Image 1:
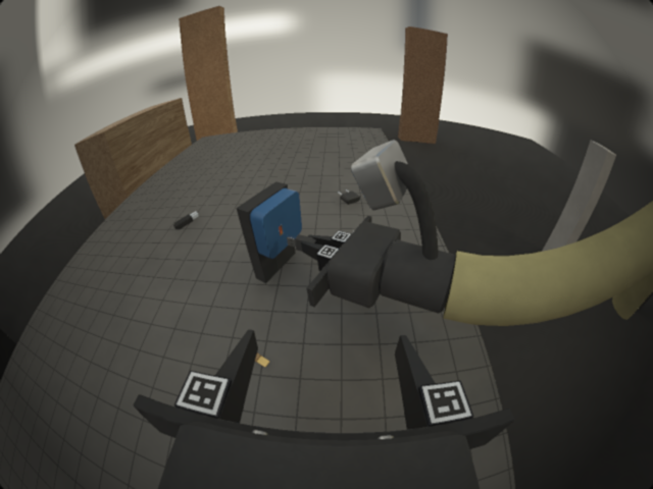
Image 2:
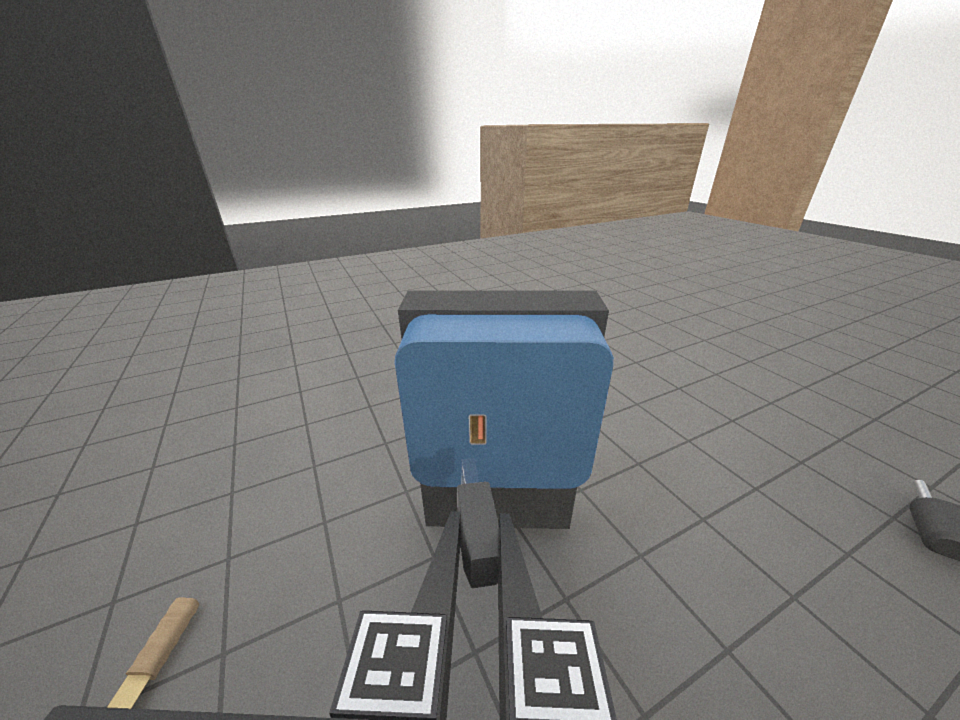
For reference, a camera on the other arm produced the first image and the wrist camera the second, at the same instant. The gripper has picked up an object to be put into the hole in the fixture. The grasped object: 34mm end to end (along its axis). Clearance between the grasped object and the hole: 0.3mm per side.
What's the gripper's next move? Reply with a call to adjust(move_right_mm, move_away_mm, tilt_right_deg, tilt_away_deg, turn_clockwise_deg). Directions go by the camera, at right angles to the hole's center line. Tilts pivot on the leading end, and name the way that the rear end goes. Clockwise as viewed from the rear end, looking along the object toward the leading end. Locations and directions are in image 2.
adjust(2.5, -8.0, -10, 1, -2)
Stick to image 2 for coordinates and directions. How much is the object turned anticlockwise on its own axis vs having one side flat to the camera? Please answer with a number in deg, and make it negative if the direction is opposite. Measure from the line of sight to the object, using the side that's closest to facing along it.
-7
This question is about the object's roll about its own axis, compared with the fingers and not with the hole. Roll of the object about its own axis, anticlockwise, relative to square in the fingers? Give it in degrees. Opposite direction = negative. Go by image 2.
0
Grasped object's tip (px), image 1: (287, 240)
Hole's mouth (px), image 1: (280, 230)
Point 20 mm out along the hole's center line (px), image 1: (294, 235)
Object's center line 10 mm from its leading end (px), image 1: (295, 241)
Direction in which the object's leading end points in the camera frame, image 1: [-0.94, -0.21, 0.27]
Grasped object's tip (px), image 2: (467, 471)
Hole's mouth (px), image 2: (477, 429)
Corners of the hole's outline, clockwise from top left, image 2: (469, 415), (485, 415), (485, 443), (470, 443)
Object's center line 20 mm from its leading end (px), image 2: (476, 523)
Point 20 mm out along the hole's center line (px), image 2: (475, 474)
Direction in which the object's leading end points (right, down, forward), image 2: [-0.15, -0.52, 0.84]
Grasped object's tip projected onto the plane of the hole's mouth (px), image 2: (469, 446)
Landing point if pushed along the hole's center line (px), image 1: (280, 237)
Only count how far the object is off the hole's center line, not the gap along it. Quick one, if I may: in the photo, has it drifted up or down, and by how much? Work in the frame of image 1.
Down, 8 mm
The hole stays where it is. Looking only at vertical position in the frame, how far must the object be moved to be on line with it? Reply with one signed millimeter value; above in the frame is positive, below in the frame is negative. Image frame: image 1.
+8 mm
